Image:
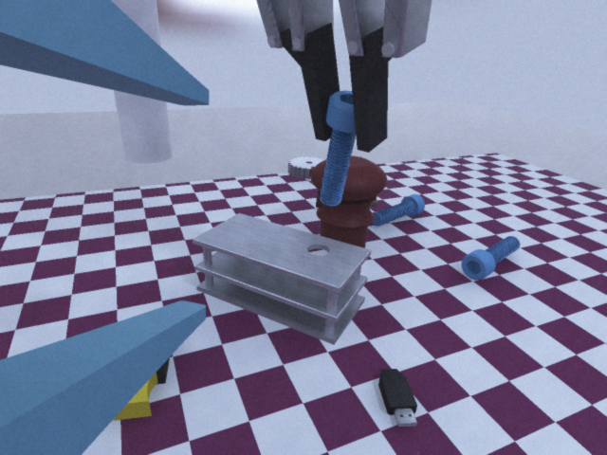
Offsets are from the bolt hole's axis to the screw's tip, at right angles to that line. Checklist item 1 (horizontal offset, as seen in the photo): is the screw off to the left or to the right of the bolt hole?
Right
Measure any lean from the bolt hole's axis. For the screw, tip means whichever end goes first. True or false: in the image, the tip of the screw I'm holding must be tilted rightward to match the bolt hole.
True
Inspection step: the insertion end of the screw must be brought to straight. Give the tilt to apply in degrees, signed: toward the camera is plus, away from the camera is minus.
17.5°
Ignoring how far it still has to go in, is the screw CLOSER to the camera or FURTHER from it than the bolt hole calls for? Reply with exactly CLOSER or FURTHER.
FURTHER
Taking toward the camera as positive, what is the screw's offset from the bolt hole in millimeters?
-5 mm
